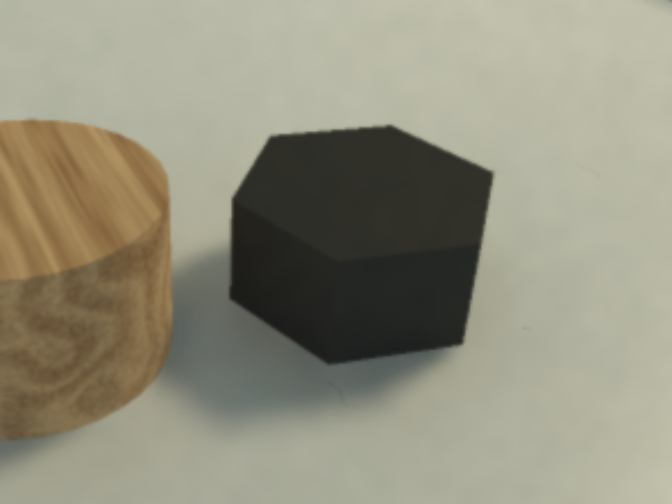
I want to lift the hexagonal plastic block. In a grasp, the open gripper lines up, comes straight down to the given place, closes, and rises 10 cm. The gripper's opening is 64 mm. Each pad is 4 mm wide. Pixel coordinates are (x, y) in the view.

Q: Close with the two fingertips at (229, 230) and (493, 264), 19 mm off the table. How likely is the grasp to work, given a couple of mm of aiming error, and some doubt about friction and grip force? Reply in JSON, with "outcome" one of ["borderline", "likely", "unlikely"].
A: {"outcome": "borderline"}
